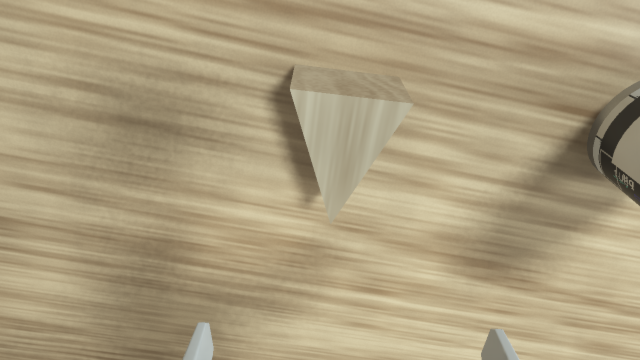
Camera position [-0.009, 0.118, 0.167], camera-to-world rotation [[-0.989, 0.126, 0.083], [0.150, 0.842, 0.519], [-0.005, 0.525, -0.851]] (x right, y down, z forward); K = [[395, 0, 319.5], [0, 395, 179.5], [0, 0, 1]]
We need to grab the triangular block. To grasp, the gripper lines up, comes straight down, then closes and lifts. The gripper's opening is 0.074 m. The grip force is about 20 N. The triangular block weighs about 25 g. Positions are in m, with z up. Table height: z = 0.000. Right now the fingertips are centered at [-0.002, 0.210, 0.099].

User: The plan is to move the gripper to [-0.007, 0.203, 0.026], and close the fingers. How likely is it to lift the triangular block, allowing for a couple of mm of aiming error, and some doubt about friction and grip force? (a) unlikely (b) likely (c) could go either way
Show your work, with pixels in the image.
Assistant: Open fingertips: [258, 171] and [436, 176]
Their height above the table: 0.026 m
Way in: clear.
The fingers overlap it by 0.006 m from their tips.
They meet a corner or a slope.
That's too steep for friction to hold.
Answer: a

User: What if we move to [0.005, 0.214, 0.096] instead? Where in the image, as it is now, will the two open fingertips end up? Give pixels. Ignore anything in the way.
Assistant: [191, 337] and [454, 343]

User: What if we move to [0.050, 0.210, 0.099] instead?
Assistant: [30, 353] and [295, 358]

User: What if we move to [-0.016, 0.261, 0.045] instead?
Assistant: [303, 301] and [467, 304]

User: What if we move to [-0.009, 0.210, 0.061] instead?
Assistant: [256, 240] and [467, 245]

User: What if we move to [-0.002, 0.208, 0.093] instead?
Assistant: [213, 312] and [479, 318]
